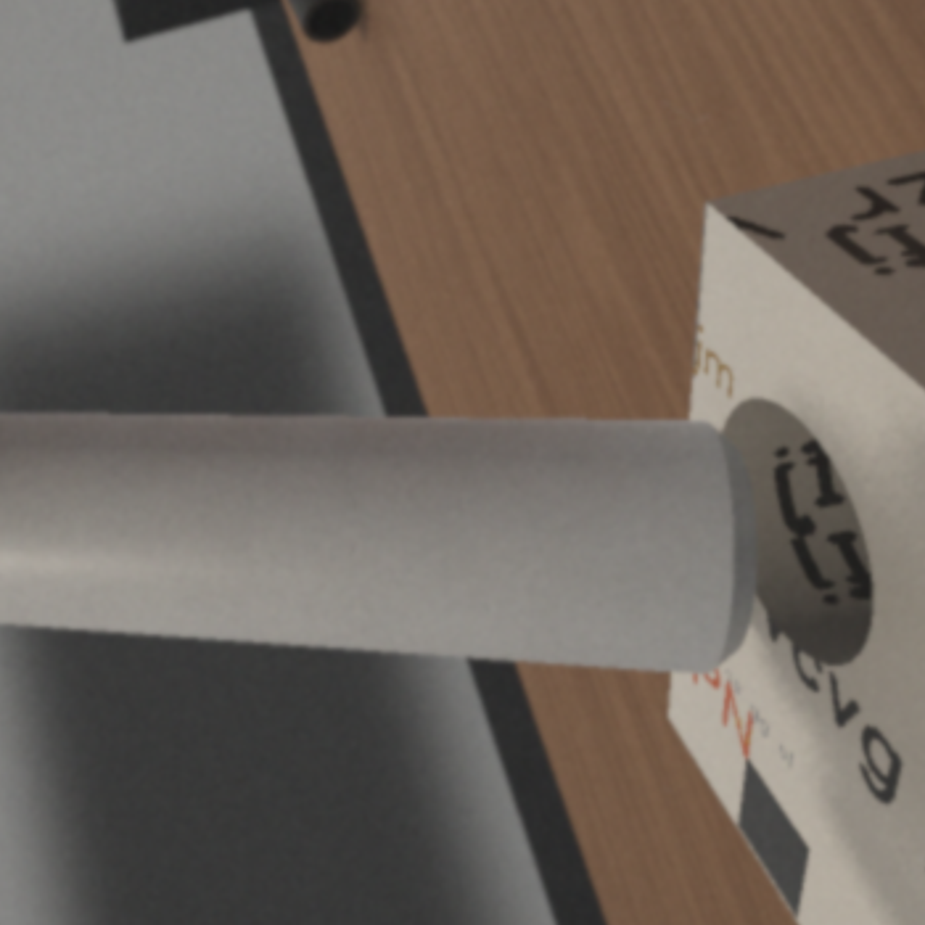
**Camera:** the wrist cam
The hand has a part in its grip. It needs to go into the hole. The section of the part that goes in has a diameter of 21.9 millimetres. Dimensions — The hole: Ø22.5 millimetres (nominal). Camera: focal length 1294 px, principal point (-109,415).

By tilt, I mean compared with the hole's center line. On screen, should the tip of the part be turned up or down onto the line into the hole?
up

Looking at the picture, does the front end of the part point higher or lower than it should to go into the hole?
lower

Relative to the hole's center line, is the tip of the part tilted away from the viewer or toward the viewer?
toward

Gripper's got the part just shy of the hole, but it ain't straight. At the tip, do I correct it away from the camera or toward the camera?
Away

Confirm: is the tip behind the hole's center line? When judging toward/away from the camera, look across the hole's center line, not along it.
yes

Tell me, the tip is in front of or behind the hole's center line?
behind

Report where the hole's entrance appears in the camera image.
(788,530)

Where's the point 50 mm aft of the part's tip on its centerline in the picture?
(149,523)

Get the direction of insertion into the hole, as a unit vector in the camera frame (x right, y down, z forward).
[0.96, -0.22, -0.17]

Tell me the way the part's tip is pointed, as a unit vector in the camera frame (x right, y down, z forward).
[0.93, 0.01, -0.36]

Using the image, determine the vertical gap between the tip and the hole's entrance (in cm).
0.3 cm

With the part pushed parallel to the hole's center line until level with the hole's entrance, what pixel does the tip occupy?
(765,540)

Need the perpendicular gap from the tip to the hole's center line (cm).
0.5 cm
